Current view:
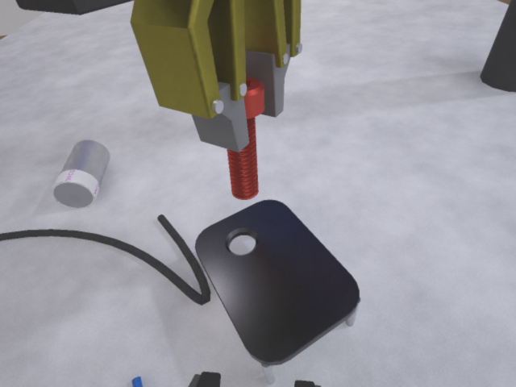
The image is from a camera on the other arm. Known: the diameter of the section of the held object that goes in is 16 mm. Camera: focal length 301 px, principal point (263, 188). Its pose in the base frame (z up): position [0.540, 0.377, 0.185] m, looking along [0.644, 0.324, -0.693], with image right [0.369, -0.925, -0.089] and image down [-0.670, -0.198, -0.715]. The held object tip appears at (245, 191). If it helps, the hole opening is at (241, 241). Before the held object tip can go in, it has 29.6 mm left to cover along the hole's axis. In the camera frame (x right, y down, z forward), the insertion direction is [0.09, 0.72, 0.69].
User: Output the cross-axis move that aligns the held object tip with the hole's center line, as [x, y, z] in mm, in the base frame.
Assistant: [-13.9, 0.4, 0.0]
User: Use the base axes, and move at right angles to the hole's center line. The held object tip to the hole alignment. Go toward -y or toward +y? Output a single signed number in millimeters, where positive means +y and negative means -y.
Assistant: 0.4
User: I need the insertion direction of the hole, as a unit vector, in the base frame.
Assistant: [0.00, 0.00, -1.00]
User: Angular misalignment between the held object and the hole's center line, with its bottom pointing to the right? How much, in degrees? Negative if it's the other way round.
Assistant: -5
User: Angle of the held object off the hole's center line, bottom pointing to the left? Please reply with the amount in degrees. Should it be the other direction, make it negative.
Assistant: 5
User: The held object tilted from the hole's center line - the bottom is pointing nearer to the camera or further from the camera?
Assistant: nearer
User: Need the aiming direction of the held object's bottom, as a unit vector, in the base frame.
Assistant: [-0.13, 0.02, -0.99]
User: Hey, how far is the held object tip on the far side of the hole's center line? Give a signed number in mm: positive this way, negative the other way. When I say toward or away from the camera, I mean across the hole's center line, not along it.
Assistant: 11.4
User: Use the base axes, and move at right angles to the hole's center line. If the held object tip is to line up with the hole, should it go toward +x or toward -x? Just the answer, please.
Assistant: -x
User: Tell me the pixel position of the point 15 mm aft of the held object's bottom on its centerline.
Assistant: (243, 170)
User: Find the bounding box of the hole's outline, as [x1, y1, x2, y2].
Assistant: [228, 230, 255, 252]
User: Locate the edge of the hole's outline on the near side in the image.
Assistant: (243, 252)
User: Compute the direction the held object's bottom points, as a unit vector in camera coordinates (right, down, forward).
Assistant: [0.02, 0.79, 0.61]
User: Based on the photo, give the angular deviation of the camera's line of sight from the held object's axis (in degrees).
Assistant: 52
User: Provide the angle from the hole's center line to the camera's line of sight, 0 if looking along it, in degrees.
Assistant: 37
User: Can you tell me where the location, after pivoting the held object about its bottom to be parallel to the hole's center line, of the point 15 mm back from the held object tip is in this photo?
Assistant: (241, 172)
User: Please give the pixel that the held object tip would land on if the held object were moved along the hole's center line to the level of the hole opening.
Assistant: (251, 224)
